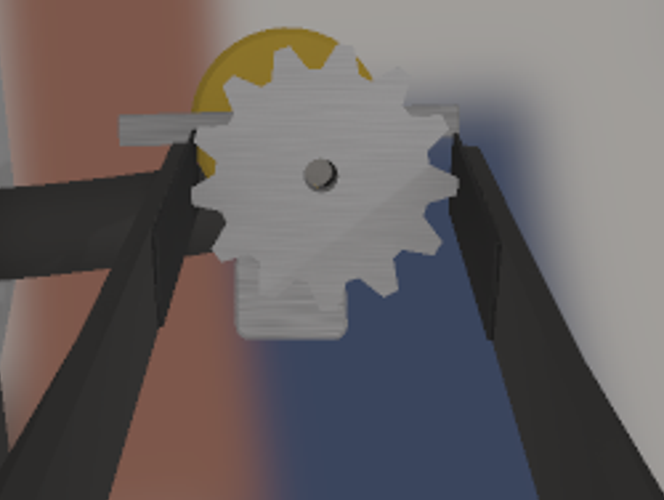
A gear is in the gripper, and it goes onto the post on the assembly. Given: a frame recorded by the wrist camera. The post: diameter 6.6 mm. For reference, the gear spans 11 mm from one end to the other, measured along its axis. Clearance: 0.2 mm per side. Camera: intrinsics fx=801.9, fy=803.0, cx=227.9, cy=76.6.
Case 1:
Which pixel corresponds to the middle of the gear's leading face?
(321,171)
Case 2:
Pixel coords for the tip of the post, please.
(317,171)
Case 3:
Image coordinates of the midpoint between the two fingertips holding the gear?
(322,169)
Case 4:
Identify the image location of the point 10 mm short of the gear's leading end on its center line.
(321,175)
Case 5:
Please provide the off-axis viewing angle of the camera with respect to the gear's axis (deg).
4.3°
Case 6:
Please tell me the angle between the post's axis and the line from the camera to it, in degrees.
9.5°
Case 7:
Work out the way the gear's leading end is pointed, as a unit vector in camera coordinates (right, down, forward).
[0.12, 0.04, 0.99]
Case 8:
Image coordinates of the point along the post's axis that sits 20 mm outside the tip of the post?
(325,185)
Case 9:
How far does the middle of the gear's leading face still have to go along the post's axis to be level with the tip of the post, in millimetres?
Can't tell exactly when looking along the axis: about 0 to 16 mm. A look from the side would settle it.
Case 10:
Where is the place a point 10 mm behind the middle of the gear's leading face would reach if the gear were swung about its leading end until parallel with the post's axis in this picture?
(325,178)
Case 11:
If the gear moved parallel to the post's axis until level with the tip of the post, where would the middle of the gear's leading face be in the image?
(317,165)
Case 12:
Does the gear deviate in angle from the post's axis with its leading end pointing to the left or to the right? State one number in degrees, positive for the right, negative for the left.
5.3
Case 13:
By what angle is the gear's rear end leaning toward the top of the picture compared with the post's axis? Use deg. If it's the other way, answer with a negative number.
3.8
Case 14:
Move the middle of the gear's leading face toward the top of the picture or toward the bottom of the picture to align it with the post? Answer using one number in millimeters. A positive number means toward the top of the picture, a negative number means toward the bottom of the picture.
-1
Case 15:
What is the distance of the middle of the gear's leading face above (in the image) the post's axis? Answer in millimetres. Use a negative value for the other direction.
1
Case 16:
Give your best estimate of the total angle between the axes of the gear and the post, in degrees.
6.6°
